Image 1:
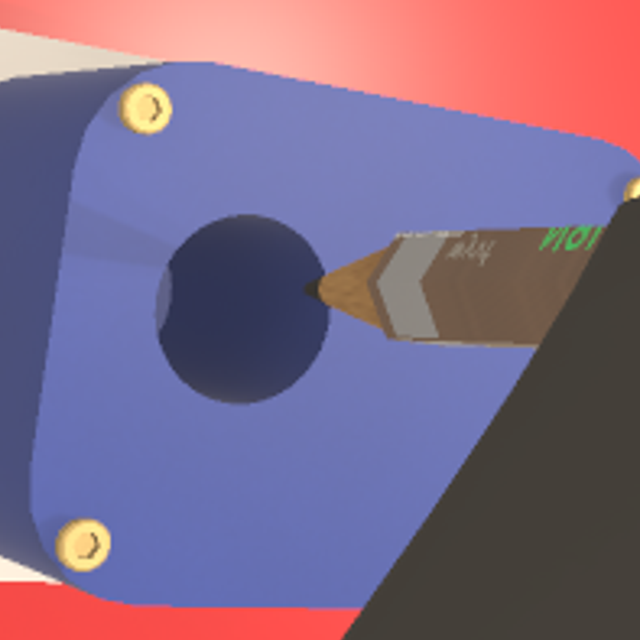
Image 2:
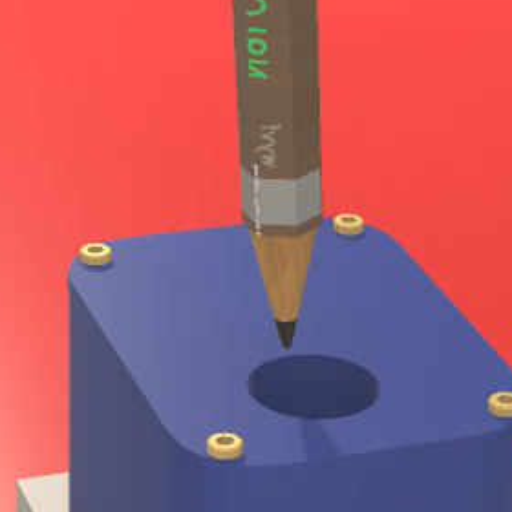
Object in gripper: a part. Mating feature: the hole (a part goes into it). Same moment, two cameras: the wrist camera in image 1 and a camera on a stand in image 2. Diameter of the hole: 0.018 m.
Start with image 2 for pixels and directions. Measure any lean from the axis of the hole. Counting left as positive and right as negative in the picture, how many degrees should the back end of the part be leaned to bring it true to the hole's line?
-4°
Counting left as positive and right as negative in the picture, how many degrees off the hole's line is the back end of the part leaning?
4°
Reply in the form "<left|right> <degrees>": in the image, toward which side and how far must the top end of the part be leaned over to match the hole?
right 4
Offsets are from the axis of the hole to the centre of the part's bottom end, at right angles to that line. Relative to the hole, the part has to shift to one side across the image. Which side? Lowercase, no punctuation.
right
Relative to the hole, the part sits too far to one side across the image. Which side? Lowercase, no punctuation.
left
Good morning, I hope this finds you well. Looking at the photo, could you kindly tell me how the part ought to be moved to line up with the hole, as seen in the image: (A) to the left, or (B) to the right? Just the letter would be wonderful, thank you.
B
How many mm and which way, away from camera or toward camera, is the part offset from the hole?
2.7 mm away from the camera.
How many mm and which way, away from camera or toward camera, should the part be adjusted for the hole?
2.7 mm toward the camera.
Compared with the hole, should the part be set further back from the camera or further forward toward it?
Further forward
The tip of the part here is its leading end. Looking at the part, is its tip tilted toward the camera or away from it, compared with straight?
toward
